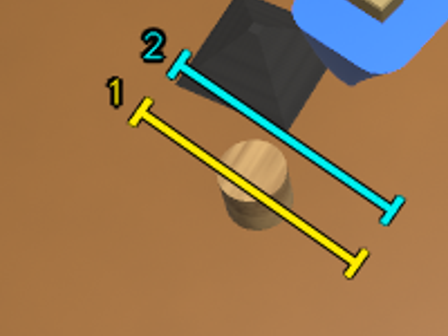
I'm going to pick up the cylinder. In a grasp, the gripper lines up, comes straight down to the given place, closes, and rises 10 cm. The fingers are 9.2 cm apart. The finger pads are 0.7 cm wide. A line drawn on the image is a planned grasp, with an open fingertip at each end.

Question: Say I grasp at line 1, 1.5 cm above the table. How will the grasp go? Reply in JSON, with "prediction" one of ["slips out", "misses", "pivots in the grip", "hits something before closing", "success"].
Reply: {"prediction": "success"}
